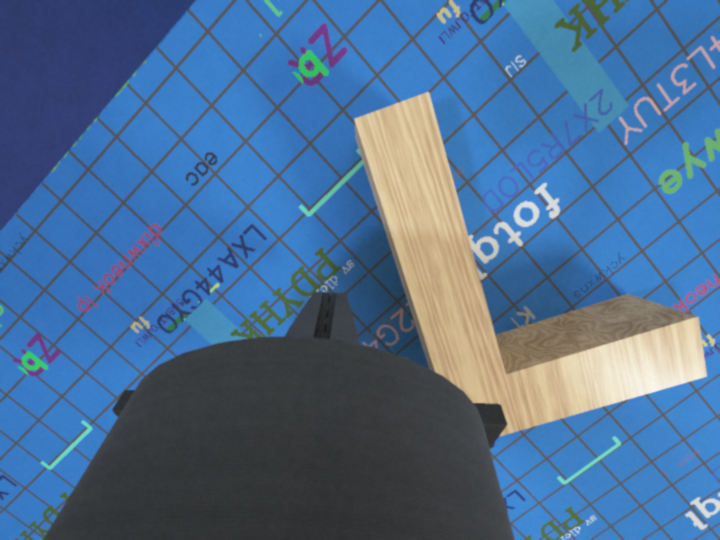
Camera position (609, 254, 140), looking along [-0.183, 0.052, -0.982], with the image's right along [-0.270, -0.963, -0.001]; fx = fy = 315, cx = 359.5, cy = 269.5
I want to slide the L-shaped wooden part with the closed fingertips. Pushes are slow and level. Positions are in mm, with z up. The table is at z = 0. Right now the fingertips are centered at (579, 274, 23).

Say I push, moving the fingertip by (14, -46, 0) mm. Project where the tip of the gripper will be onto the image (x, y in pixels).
(439, 230)

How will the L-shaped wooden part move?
It slides, and turns clockwise by about 15° (seen from above).
